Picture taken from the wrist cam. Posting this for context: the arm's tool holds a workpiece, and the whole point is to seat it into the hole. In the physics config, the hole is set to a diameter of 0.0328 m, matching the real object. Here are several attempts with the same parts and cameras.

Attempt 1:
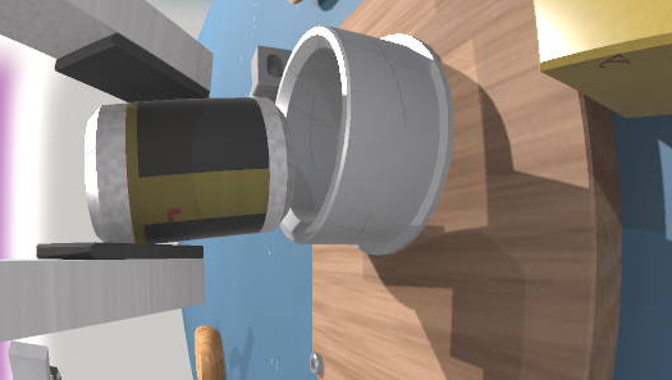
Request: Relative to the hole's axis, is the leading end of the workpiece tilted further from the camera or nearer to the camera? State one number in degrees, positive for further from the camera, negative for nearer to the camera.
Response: 2
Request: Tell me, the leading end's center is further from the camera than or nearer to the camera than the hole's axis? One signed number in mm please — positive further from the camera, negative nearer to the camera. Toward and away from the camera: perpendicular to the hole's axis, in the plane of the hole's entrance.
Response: -2.5
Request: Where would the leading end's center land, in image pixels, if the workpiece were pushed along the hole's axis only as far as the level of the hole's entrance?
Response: (300, 166)

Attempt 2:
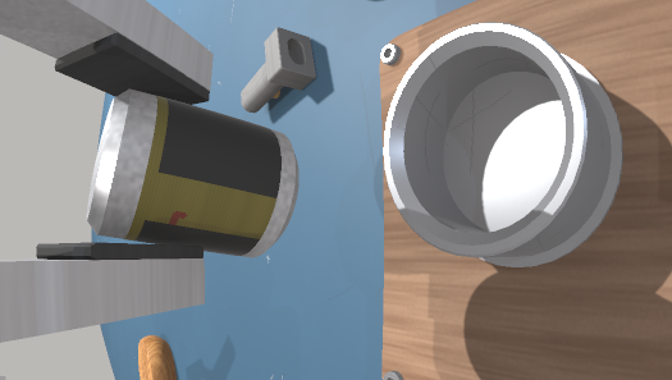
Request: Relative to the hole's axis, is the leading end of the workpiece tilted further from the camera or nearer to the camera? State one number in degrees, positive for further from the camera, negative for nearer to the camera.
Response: -3
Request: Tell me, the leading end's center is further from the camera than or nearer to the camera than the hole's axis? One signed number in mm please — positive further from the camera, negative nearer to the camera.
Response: 25.3
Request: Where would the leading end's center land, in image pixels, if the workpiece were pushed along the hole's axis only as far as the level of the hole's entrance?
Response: (352, 203)

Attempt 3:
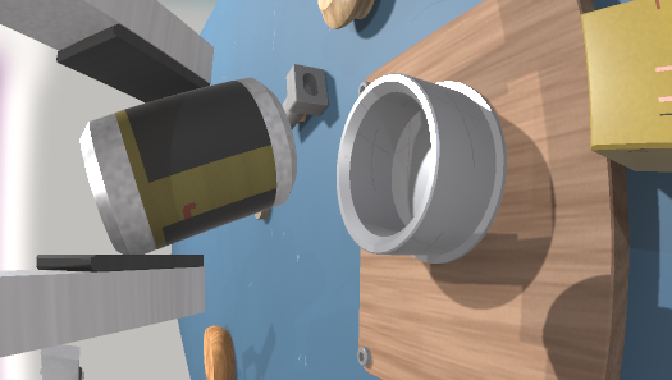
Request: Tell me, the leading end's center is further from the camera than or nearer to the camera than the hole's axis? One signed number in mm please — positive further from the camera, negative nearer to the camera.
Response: -7.0
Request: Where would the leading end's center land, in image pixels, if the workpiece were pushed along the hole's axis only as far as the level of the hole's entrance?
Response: (396, 156)

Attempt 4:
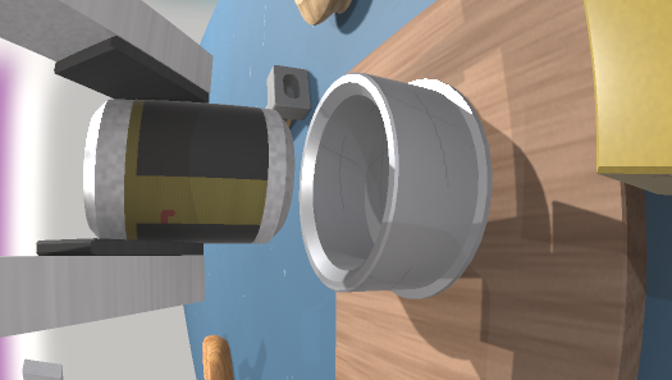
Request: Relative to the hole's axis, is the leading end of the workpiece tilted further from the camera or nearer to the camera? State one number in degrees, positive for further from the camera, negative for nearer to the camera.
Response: 0
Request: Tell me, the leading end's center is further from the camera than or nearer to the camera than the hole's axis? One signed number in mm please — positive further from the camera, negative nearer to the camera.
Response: 0.0
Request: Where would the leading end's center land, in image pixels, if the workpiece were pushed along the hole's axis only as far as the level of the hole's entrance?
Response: (335, 181)

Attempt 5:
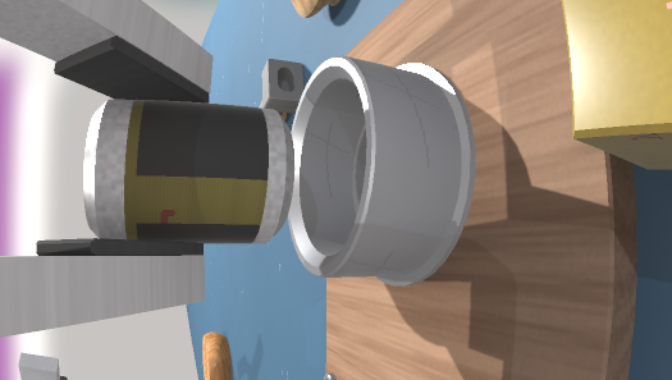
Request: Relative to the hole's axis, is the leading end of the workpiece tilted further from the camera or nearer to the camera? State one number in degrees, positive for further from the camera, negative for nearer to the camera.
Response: 1
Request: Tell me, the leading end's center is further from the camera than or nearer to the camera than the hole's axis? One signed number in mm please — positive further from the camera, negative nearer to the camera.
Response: -0.9
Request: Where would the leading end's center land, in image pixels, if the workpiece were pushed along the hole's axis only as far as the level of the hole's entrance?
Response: (318, 179)

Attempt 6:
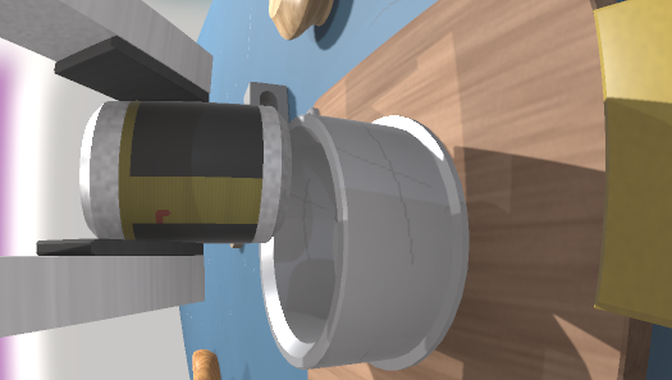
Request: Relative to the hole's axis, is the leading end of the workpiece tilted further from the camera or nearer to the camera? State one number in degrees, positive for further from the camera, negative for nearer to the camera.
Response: -4
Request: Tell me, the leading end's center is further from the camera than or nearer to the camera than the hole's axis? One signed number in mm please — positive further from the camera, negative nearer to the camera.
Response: 5.3
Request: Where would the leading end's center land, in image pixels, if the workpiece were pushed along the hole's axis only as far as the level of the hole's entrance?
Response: (282, 175)

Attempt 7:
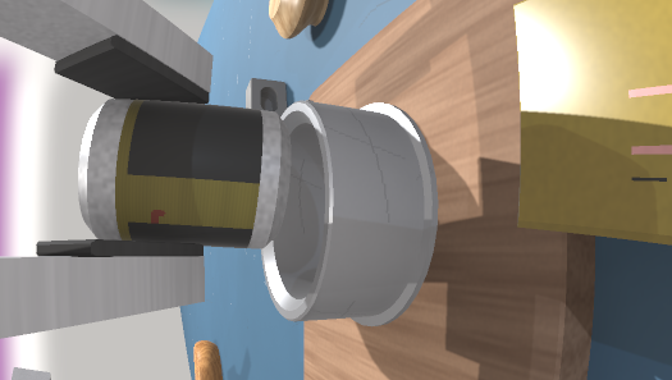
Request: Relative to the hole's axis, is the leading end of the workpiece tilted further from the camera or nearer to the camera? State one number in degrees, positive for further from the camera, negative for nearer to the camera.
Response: -6
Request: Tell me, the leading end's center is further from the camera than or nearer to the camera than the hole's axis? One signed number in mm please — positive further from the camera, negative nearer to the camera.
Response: -5.0
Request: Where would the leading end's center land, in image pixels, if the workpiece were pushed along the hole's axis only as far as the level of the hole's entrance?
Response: (296, 182)

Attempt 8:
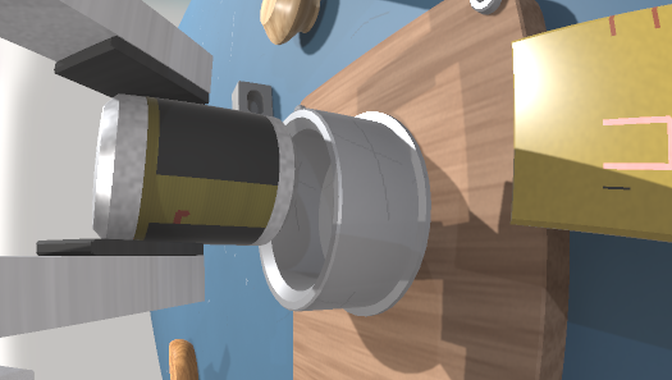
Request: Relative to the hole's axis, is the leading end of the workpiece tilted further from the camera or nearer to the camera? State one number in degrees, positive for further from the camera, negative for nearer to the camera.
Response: 6
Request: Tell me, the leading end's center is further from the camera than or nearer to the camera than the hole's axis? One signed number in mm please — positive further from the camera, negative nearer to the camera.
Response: -5.1
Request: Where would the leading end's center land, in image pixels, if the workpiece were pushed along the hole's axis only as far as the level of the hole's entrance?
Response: (301, 184)
